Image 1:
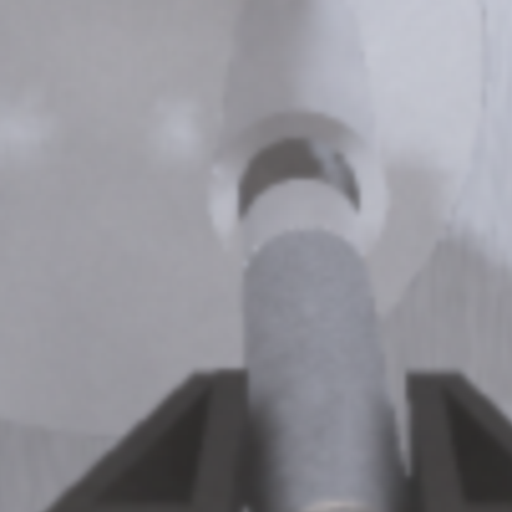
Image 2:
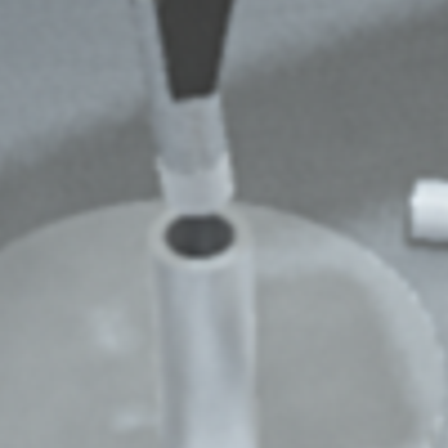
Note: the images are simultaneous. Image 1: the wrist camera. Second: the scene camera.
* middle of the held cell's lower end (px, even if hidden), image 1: (300, 235)
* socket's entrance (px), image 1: (298, 199)
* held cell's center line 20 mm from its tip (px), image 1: (314, 364)
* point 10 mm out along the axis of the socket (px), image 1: (299, 241)
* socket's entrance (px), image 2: (199, 235)
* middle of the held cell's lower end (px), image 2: (198, 193)
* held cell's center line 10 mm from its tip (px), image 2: (191, 146)
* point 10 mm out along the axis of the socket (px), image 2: (197, 187)
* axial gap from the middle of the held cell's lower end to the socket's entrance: 8.9 mm
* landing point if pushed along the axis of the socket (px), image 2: (200, 236)
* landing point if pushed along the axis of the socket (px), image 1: (300, 198)
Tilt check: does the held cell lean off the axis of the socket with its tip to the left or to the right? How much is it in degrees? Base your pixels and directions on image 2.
right, 5°
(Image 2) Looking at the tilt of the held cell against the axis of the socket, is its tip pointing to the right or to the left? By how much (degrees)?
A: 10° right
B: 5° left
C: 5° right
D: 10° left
C
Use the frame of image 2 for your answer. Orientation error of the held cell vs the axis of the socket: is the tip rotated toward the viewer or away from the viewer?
away
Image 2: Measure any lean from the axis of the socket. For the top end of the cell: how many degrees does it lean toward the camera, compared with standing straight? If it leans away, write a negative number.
+3°
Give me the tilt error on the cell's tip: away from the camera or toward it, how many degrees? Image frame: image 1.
Toward the camera, 5°
